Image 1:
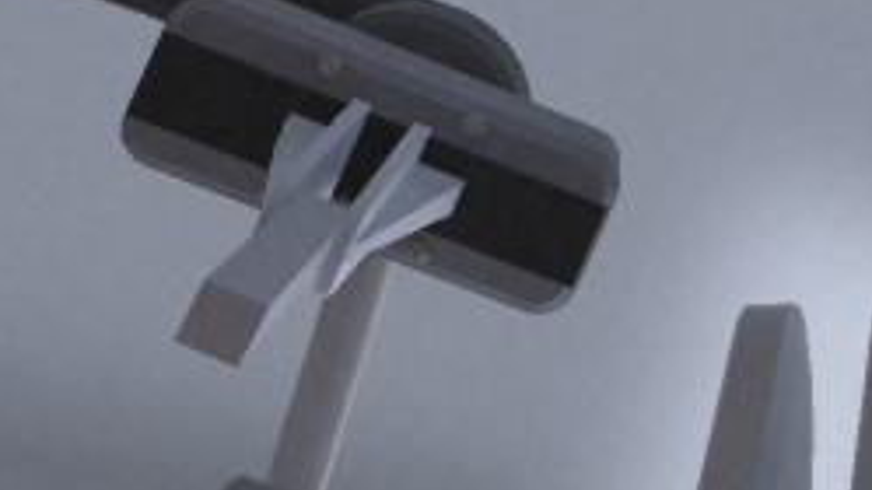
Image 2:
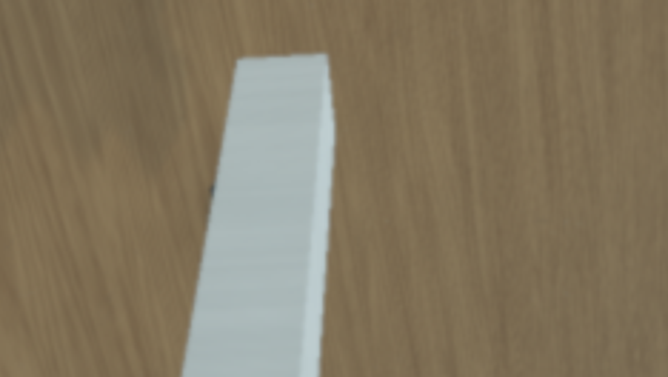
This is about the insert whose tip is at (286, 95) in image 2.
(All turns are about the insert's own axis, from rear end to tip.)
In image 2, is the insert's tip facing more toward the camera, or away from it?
Away

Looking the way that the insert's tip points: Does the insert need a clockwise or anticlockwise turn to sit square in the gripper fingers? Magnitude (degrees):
Clockwise, 3 deg
